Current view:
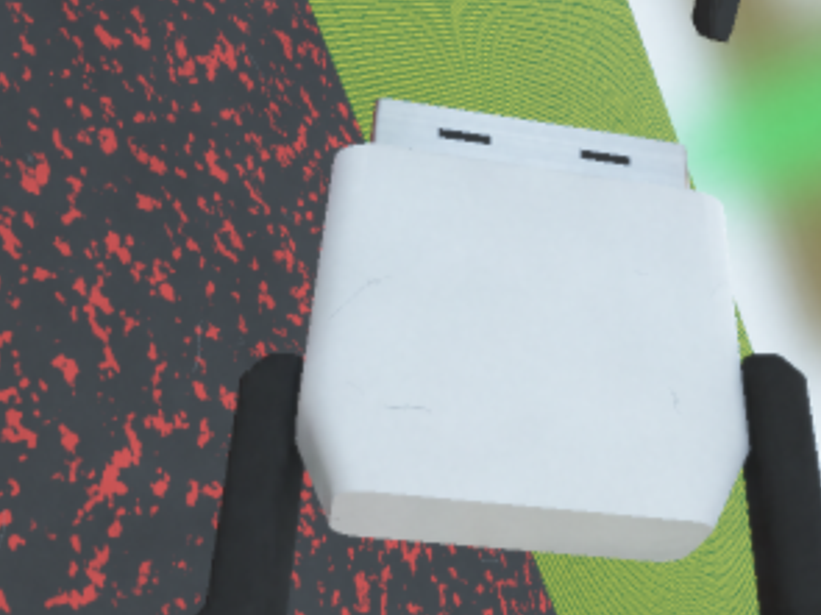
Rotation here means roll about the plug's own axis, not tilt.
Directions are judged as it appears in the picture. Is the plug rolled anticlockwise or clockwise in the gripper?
clockwise
